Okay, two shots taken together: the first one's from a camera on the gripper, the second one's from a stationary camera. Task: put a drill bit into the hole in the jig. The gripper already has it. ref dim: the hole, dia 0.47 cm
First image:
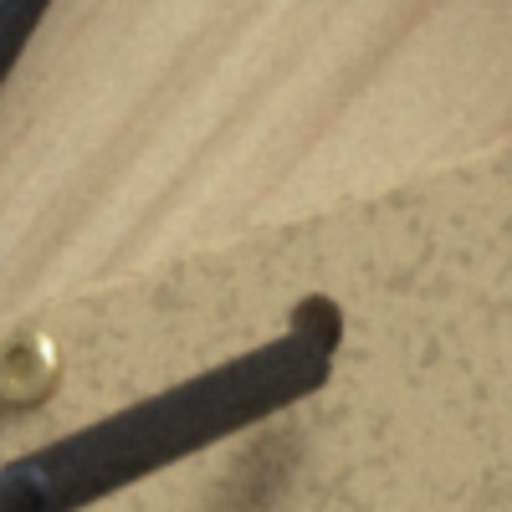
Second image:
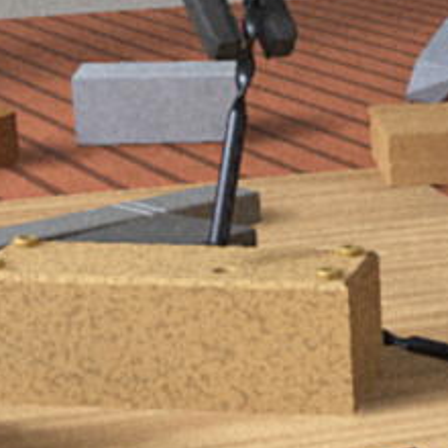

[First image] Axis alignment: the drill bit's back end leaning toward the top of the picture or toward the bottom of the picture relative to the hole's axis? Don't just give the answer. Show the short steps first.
Leading end at [307, 360]
30 mm back along its center line: [25, 495]
If it were straight, that would be at [23, 302]
The difference has a component of 188.9 px toward the bottom of the picture
At about 17.02 px/mm, that's 188.9 / 17.02 = 11.1 mm
Its back end leans asin(11.1 / 30) = 22° that way, so its leading end points toward the top of the picture
=> Down
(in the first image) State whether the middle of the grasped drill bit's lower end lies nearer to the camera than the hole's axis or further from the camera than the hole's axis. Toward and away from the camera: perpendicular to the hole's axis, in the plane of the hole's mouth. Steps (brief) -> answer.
The first image: leading end at [307, 360], hole at [312, 330]
The second image: leading end at [218, 246], hole at [224, 270]
Let g be the gap along the axis, d the offset away from the first image's camera, and s the offset downward in the first image
s ≈ 2.1 mm
In the first image it looks -0.2 mm out along the axis: 0.56 g + 0.83 d - 0.01 s = -0.2
In the second image it looks 5.3 mm out along the axis: 0.97 g - 0.17 d + 0.18 s = 5.3
Solving: g = 4.5 mm, d = -3.3 mm
=> Nearer
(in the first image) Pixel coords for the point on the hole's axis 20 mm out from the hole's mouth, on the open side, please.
[138, 291]
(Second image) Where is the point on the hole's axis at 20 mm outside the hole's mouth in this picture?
[218, 181]
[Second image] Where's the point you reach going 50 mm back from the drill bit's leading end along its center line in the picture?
[252, 25]
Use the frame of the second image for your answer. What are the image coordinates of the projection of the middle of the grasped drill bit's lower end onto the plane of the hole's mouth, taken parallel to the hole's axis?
[219, 266]
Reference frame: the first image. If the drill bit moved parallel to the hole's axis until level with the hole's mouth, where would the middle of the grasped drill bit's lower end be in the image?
[343, 367]
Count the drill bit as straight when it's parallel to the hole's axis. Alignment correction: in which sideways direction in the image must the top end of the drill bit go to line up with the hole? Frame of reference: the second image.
Left
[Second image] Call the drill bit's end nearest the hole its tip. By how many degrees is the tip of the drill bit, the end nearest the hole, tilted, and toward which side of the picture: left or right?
12° to the left
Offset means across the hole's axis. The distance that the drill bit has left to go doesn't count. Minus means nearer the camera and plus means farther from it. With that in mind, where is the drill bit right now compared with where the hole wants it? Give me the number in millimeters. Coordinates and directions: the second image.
+3.7 mm
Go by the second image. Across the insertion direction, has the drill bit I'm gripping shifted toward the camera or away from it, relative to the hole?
It has shifted away from the camera.
